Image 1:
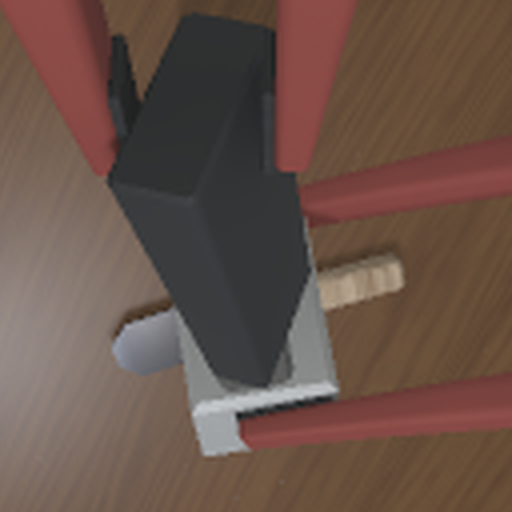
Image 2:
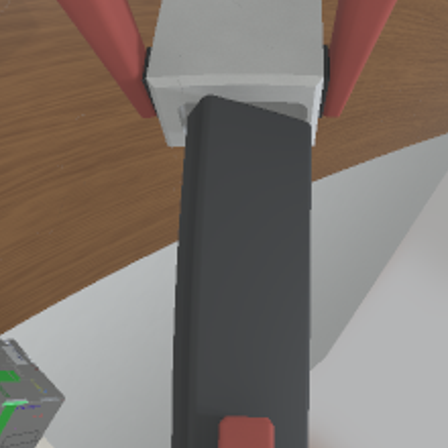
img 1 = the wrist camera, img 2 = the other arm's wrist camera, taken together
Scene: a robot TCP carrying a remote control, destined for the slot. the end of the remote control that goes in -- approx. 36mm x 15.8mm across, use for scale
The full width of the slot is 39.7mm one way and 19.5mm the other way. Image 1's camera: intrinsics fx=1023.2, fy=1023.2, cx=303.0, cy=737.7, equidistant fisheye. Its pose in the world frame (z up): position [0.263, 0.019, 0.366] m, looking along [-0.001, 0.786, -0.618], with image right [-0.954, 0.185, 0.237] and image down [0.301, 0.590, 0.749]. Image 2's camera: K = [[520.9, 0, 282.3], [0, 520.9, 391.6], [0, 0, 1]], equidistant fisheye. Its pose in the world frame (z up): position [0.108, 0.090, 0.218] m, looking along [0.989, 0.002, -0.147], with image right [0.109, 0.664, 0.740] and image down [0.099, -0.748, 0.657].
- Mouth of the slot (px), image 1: (245, 316)
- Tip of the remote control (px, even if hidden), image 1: (261, 319)
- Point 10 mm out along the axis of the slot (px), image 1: (244, 302)
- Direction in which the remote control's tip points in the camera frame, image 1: [0.07, -0.06, 1.00]
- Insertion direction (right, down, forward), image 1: [-0.03, -0.05, 1.00]
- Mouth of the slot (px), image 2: (243, 120)
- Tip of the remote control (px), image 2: (250, 117)
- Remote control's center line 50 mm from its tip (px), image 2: (244, 272)
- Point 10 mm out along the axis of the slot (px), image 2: (241, 145)
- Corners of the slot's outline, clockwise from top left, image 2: (175, 103), (308, 103), (304, 138), (184, 138)
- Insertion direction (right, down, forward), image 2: [0.01, -0.99, 0.11]
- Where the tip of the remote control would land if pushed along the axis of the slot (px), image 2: (250, 112)
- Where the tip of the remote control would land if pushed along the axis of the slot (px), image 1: (261, 322)
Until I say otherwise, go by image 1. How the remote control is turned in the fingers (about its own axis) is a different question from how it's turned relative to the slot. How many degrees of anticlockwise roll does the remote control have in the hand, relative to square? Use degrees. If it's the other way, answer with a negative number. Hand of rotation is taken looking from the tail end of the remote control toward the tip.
-19
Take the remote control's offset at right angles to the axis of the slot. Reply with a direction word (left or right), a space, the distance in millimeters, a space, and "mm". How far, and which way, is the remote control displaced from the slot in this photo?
right 4.2 mm
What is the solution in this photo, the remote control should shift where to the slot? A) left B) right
A
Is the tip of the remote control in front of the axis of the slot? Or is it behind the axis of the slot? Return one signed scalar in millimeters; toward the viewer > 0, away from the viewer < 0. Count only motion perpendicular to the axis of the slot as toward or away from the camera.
1.9
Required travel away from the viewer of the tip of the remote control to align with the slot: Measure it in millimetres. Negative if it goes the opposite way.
1.9
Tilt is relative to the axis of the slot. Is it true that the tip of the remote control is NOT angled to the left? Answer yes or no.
yes
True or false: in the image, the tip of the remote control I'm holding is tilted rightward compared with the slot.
True
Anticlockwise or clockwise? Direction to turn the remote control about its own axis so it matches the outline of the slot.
Anticlockwise
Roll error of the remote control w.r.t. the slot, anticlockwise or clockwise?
Clockwise
